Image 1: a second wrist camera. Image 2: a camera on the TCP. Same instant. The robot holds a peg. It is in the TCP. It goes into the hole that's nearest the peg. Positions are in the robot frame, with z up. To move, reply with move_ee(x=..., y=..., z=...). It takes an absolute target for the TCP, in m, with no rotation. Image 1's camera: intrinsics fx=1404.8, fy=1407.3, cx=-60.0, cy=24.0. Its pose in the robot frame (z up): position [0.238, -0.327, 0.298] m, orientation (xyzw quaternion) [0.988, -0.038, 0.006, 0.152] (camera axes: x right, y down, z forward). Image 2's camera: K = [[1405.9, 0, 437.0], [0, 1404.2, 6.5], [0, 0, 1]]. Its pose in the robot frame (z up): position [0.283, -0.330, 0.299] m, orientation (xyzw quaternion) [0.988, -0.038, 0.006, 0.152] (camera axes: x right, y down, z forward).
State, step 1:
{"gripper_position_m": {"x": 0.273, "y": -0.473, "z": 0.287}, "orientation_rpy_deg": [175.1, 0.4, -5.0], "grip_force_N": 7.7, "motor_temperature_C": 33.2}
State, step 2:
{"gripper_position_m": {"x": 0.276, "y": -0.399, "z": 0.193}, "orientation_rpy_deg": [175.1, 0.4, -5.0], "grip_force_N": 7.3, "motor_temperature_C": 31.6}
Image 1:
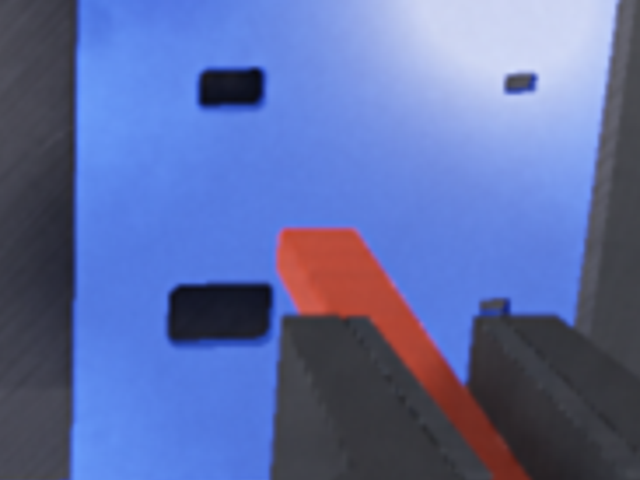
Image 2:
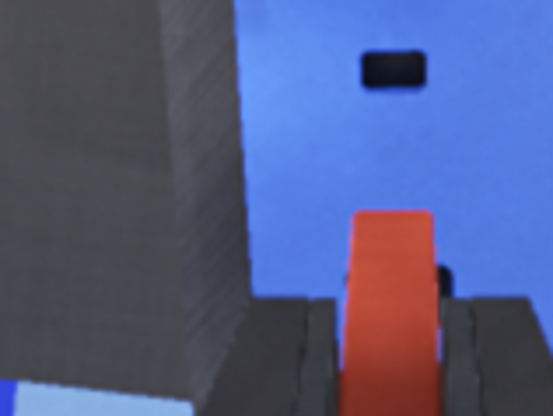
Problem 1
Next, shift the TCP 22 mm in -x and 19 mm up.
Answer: move_ee(x=0.254, y=-0.399, z=0.212)
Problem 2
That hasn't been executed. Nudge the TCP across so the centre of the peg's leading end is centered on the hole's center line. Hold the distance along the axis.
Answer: move_ee(x=0.276, y=-0.396, z=0.193)
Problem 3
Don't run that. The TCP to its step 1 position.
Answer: move_ee(x=0.273, y=-0.473, z=0.287)
